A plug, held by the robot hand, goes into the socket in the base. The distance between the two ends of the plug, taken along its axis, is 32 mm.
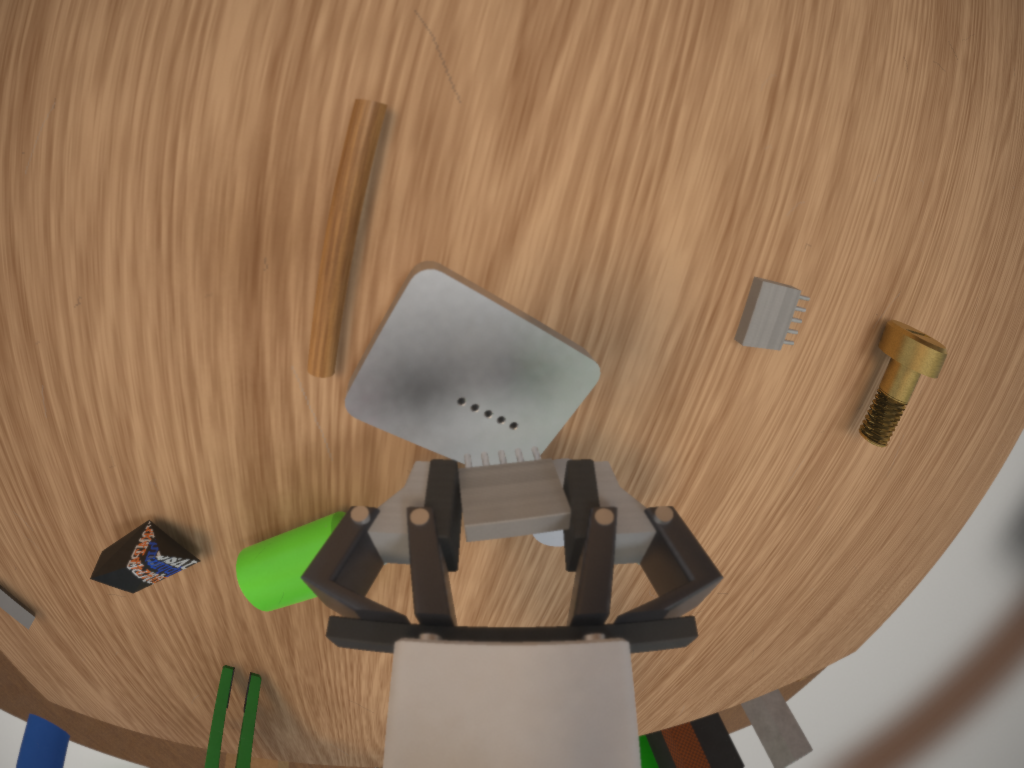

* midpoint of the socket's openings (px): (488, 414)
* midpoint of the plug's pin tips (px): (501, 452)
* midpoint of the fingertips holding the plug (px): (511, 481)
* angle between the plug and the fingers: 17 degrees
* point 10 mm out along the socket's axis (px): (493, 431)

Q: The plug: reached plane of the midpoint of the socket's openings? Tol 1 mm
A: no
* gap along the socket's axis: 15.8 mm
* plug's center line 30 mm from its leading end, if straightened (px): (523, 523)
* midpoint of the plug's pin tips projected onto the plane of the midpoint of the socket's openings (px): (492, 423)

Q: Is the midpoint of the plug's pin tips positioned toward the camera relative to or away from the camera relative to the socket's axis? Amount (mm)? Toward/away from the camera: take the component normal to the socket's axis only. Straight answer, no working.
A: away, 4.0 mm

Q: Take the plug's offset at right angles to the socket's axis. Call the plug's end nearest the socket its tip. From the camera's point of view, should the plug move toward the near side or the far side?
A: Toward the near side.

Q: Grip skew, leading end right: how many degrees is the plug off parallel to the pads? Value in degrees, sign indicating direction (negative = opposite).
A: -9

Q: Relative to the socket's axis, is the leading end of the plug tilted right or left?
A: right

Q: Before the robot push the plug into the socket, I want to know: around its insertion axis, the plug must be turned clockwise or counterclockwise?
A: Clockwise
